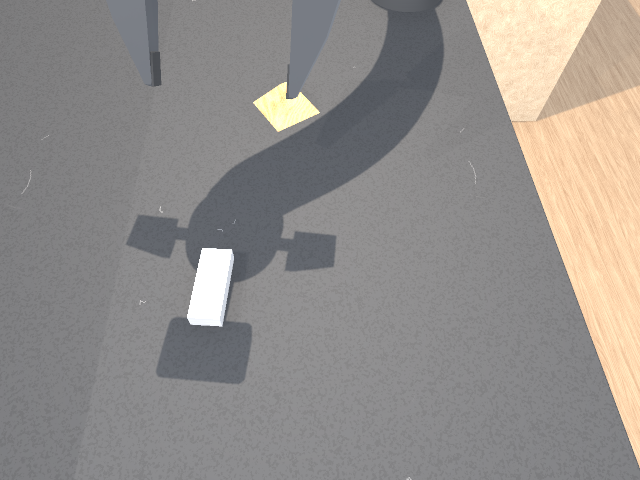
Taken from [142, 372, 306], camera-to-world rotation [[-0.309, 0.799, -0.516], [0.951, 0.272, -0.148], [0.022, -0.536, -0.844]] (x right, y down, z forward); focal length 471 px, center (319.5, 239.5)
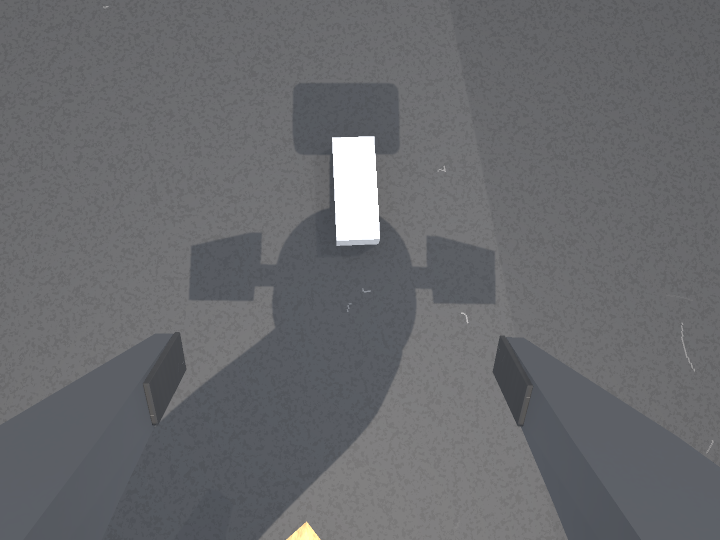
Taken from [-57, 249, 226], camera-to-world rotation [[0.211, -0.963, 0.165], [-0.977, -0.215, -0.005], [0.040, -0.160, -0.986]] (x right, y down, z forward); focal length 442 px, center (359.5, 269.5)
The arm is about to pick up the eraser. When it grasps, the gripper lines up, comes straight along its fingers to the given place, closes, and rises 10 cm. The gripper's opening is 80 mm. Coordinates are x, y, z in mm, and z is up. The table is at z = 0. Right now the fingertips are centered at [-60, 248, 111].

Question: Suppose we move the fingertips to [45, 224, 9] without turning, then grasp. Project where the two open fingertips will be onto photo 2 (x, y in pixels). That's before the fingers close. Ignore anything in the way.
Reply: [354, 157] and [505, 161]

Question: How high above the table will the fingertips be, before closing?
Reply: 9 mm

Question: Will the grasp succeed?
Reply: No
